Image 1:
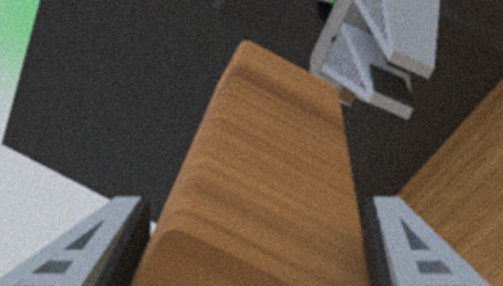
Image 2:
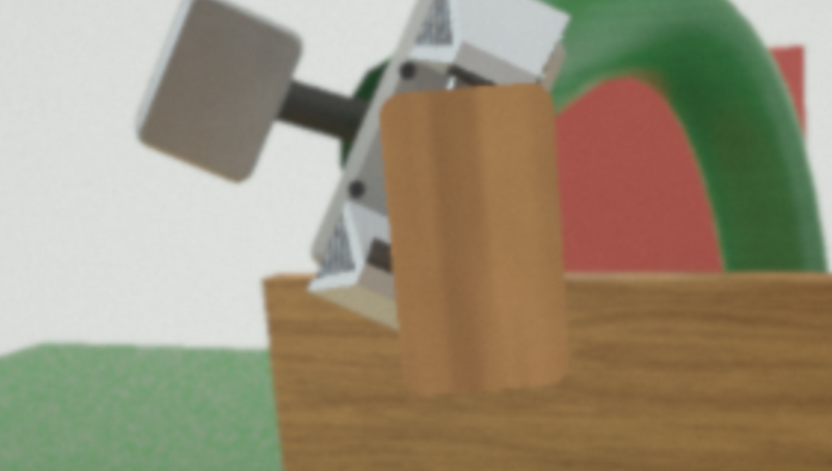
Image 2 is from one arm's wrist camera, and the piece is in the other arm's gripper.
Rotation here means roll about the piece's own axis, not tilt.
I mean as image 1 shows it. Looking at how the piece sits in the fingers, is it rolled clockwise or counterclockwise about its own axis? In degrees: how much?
Clockwise, 29°
